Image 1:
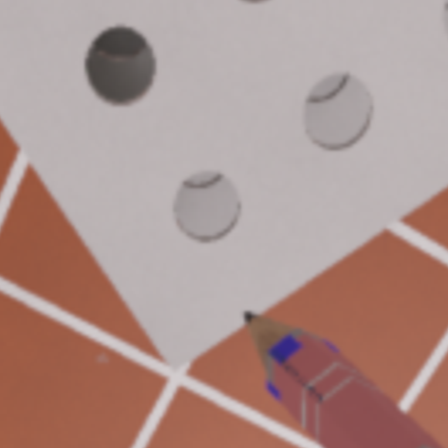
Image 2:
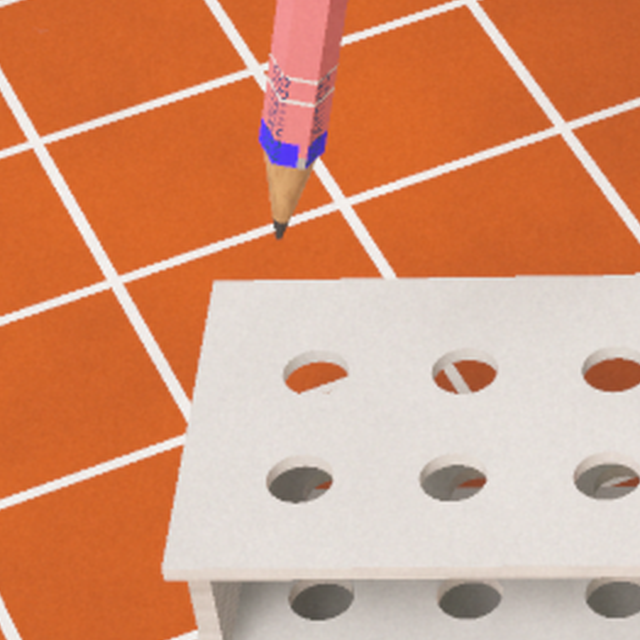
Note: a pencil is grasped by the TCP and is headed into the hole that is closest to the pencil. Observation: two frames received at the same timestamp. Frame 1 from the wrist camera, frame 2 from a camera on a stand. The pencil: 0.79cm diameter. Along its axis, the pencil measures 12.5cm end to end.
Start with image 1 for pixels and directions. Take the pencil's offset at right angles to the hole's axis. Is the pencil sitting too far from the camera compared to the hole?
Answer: No
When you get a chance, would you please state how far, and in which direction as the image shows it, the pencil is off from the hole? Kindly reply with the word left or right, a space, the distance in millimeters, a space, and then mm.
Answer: right 2.6 mm
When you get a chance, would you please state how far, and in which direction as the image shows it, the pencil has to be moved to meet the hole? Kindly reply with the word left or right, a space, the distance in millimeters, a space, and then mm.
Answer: left 2.6 mm
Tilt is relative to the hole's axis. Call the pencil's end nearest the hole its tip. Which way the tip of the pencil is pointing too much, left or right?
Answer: It points too much to the left.
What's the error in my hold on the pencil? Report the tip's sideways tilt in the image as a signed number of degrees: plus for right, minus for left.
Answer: -15°
